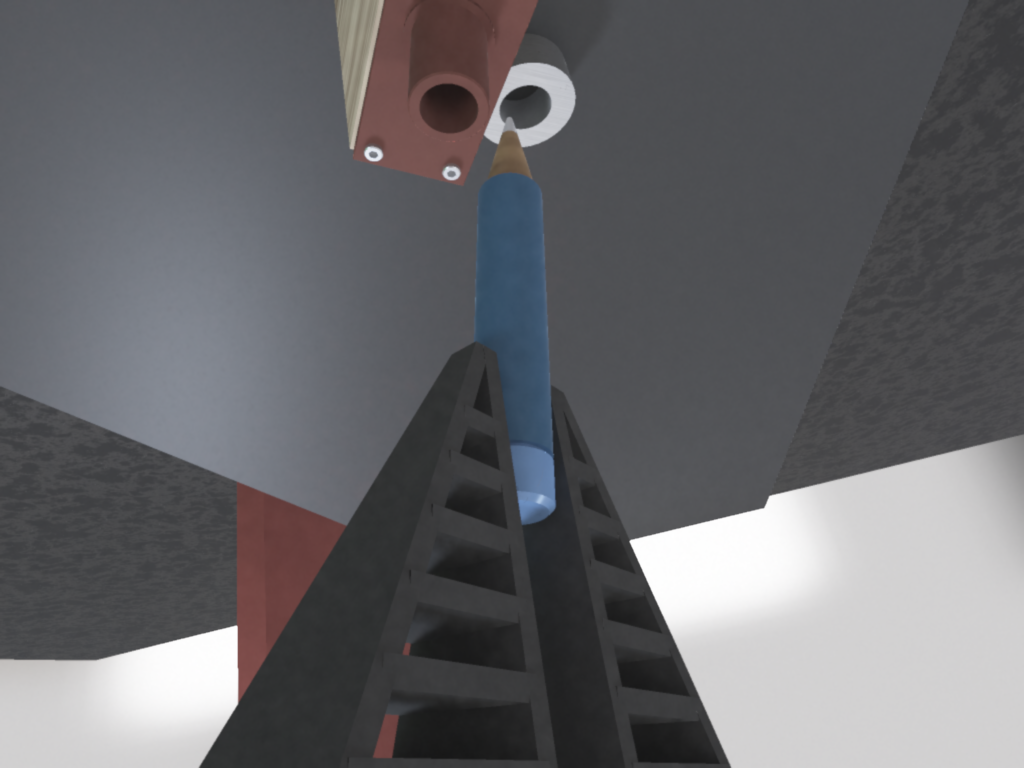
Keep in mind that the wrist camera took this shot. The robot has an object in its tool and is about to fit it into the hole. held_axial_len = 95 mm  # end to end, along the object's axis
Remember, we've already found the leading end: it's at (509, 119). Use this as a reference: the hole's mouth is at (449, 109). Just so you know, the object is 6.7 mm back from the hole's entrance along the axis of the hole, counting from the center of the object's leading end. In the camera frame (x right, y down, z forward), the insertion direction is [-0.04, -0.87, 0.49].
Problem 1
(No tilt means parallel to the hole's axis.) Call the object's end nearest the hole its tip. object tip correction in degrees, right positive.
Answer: -2.2
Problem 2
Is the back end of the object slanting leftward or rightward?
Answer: It slants leftward.
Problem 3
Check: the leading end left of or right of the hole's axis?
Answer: right
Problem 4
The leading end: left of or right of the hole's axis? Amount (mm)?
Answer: right, 14.1 mm
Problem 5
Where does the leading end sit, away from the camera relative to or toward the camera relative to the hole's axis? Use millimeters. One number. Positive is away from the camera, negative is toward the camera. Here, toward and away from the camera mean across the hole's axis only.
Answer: -2.2
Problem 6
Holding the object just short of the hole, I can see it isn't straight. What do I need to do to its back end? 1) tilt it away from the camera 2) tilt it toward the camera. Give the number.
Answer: 1
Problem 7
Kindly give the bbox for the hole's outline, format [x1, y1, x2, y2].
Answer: [419, 83, 478, 133]
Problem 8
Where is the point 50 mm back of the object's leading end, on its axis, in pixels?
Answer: (510, 289)
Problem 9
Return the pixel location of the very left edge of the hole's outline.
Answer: (419, 109)
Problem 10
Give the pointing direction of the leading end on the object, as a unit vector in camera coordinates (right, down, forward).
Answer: [-0.01, -0.86, 0.51]
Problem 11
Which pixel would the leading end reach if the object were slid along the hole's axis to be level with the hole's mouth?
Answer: (508, 100)
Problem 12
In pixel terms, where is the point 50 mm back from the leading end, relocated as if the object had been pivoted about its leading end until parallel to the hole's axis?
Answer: (520, 293)
